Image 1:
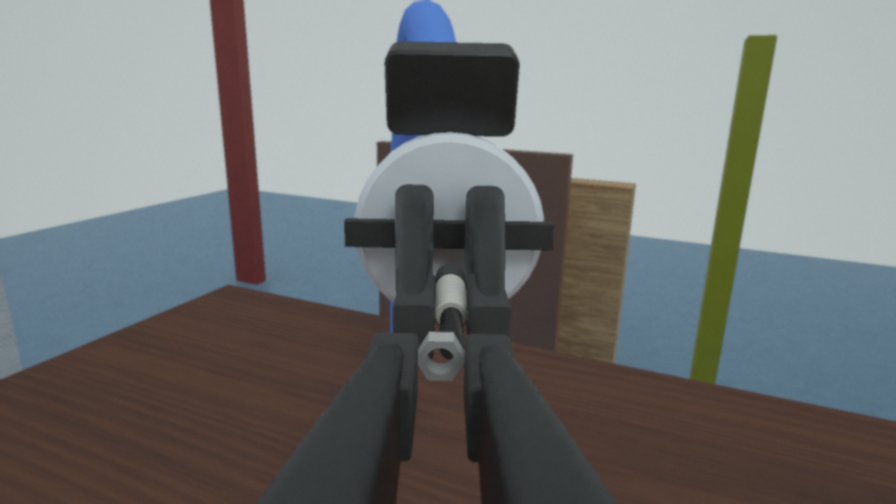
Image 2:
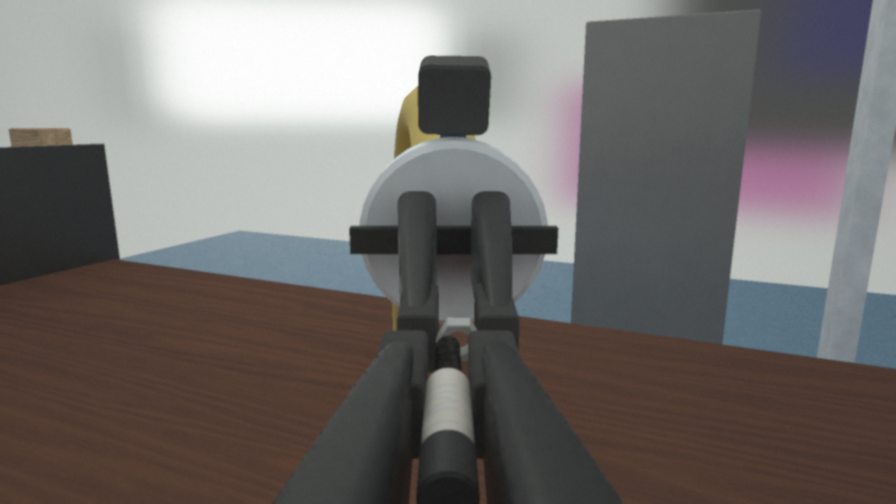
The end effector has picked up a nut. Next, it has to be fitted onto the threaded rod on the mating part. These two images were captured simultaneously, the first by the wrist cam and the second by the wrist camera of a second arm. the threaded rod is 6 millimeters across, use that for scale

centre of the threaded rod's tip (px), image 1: (452,349)
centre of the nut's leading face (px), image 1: (440,350)
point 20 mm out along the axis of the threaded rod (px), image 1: (453,392)
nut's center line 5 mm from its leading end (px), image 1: (440,360)
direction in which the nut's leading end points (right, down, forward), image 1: [0.02, -0.28, 0.96]
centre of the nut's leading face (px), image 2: (458,343)
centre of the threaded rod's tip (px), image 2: (448,346)
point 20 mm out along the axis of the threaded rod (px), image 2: (448,316)
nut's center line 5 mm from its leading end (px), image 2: (458,335)
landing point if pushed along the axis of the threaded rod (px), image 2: (458,345)
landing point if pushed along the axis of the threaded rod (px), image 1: (441,348)

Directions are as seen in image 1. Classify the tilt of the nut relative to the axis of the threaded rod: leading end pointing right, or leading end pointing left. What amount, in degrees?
1.2 degrees right

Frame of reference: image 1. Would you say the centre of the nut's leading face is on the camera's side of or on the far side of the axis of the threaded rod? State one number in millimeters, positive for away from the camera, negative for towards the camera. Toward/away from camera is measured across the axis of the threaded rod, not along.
-0.1
